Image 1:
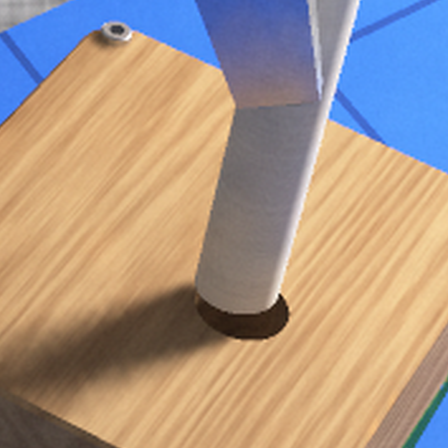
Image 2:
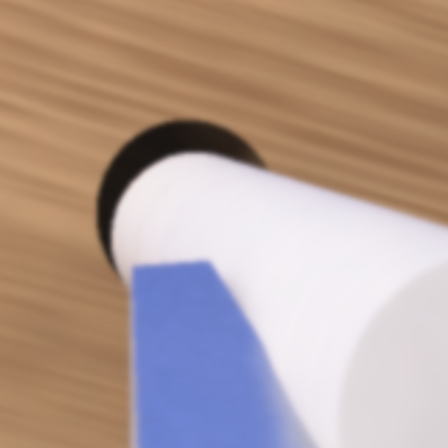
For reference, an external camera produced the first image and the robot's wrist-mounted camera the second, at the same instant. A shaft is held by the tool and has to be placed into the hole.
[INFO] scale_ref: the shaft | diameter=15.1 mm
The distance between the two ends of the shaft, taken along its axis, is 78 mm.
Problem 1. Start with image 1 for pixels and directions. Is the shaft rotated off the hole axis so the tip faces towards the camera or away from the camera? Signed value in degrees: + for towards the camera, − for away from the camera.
1.9
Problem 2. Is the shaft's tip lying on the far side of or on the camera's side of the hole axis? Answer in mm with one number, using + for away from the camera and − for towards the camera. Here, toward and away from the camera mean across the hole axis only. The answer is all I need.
0.1
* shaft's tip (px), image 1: [236, 285]
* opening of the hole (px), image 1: [242, 306]
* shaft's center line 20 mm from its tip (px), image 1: [259, 197]
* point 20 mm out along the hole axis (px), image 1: [268, 222]
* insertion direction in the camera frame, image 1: [-0.12, 0.62, 0.77]
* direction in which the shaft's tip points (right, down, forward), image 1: [-0.09, 0.66, 0.75]
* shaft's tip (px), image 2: [197, 239]
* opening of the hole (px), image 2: [188, 213]
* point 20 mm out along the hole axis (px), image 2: [239, 227]
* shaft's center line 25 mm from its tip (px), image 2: [256, 274]
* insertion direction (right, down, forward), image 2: [-0.10, 0.12, 0.99]
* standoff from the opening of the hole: 4.3 mm
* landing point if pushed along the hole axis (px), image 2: [187, 235]
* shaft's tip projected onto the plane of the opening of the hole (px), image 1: [231, 303]
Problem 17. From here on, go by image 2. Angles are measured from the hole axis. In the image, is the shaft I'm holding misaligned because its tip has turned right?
Yes
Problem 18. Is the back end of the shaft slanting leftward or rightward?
It slants leftward.
